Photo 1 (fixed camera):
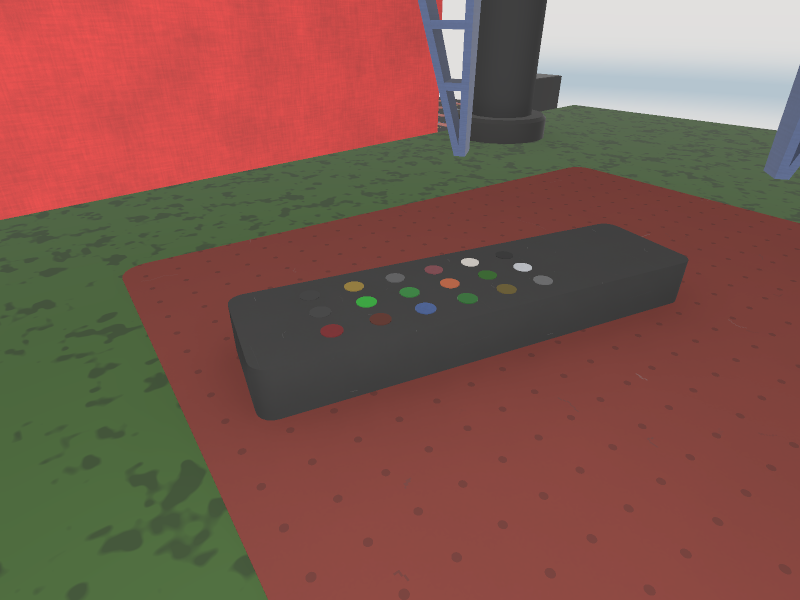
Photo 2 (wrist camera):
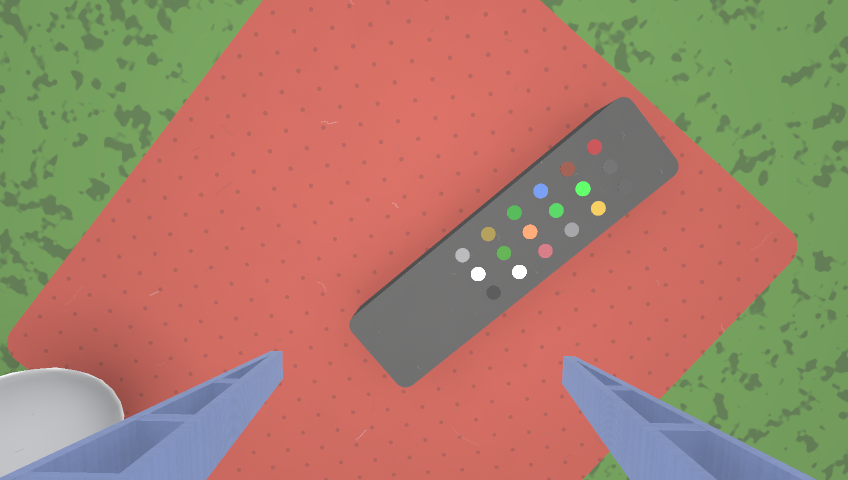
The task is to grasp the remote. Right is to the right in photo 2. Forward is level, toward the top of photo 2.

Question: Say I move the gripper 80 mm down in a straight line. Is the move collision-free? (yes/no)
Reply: no
